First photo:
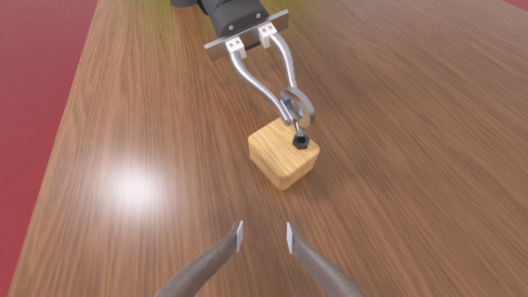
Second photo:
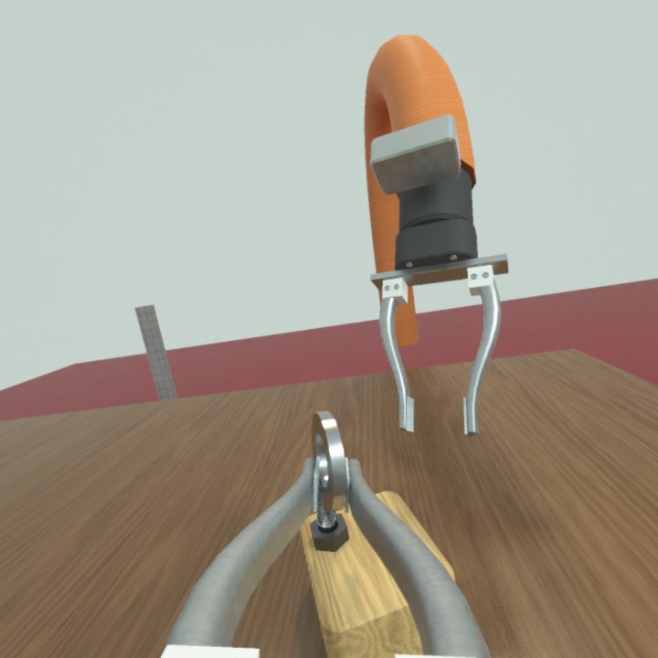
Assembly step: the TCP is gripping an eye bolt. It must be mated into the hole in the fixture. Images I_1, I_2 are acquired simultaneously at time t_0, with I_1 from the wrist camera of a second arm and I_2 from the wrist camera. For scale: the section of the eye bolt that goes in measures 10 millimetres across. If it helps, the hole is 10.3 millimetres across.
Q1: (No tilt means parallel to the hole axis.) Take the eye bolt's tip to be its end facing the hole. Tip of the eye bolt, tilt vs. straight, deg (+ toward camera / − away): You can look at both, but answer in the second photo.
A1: -12°

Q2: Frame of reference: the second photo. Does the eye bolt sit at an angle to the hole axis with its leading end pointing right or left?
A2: Left

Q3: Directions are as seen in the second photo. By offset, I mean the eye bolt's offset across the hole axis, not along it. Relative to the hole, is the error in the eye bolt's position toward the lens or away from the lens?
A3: Toward the lens
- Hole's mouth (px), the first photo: (301, 139)
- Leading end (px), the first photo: (300, 133)
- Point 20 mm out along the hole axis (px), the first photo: (304, 128)
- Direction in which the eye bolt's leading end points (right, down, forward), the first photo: [0.24, 0.60, 0.76]
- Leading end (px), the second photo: (326, 520)
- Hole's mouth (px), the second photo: (328, 525)
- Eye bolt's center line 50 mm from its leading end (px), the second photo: (327, 437)
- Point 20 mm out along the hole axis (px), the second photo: (321, 491)
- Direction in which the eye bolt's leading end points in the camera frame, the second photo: [-0.02, 0.94, 0.35]
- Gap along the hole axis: 6.6 mm
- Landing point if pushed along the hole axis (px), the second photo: (328, 531)
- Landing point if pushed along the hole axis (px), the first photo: (299, 136)

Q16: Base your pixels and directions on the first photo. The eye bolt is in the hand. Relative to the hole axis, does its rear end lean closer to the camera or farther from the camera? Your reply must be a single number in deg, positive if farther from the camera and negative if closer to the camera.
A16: 1
